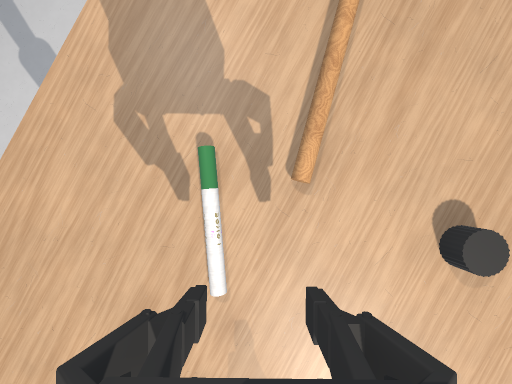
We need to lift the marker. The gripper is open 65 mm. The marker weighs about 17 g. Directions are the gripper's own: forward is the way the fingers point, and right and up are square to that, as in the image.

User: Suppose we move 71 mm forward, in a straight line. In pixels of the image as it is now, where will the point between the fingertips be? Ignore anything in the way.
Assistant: [256, 268]

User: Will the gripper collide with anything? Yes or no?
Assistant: Yes
